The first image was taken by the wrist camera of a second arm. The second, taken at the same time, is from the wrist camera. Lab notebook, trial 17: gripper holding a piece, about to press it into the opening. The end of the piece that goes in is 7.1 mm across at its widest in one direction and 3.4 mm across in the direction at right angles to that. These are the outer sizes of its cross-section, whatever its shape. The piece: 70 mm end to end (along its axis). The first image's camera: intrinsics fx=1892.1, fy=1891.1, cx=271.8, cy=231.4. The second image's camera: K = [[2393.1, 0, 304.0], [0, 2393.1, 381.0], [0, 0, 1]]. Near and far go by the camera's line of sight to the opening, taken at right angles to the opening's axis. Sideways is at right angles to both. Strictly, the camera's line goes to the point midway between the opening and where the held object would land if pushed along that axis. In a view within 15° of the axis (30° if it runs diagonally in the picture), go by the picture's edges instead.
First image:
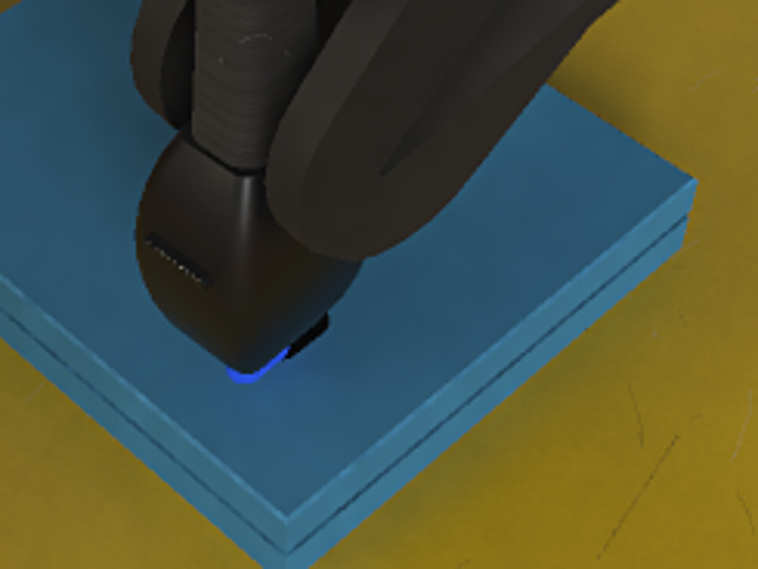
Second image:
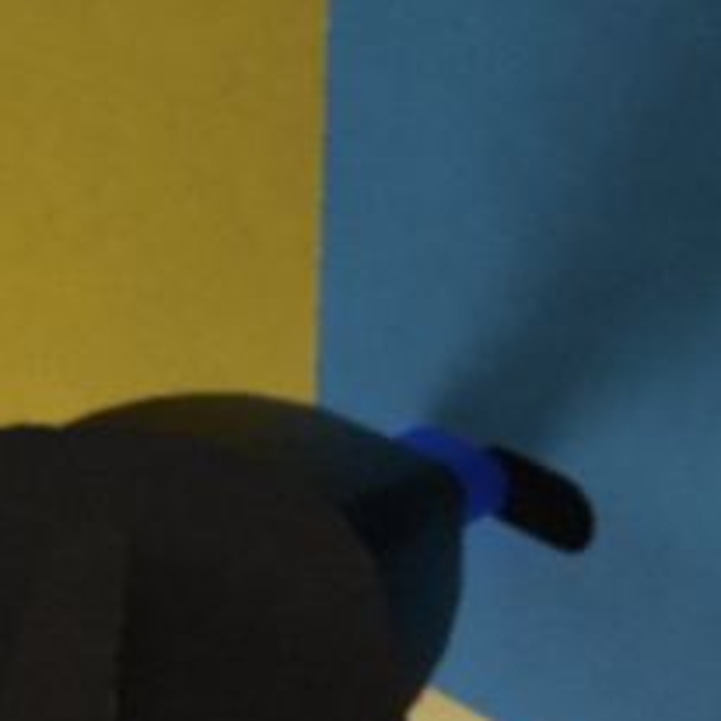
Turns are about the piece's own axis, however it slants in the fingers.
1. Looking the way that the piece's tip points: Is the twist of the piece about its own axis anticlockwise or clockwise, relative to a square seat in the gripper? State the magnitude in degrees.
8° anticlockwise
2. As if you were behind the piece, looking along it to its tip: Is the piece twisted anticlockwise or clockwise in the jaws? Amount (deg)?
8° anticlockwise
